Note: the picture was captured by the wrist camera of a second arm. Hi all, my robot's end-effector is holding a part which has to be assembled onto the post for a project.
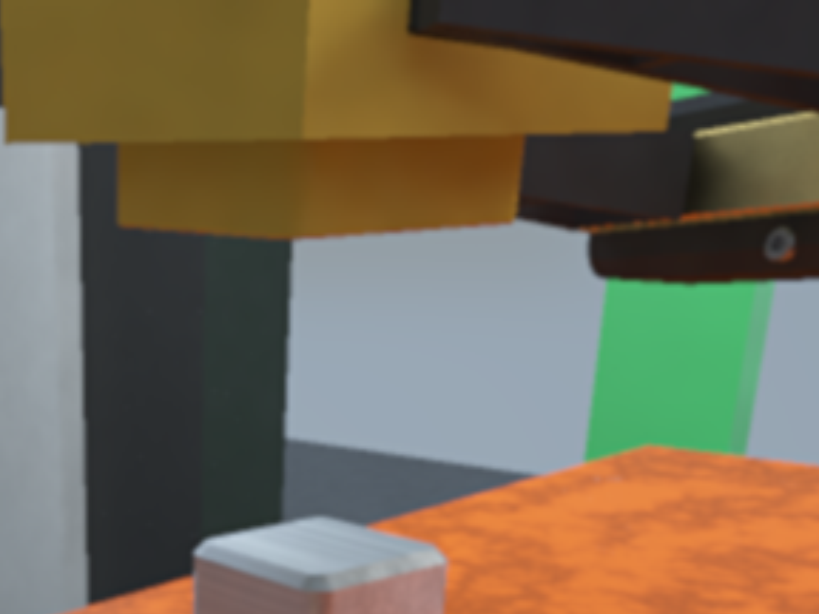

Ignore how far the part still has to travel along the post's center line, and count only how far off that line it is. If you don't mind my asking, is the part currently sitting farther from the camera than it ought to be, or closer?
farther
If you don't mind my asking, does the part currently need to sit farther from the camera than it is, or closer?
closer
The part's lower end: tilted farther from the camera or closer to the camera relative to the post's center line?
farther
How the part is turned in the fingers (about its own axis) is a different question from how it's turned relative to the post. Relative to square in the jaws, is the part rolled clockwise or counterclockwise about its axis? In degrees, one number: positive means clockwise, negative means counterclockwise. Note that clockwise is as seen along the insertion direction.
-11
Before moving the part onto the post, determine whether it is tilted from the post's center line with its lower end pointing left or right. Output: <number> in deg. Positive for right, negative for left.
-1
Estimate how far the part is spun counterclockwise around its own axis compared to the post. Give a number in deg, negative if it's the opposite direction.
-2
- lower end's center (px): [309, 224]
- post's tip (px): [319, 543]
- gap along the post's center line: 38.3 mm
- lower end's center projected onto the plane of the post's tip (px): [296, 533]
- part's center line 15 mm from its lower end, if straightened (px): [314, 87]
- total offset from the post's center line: 5.7 mm
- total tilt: 3°
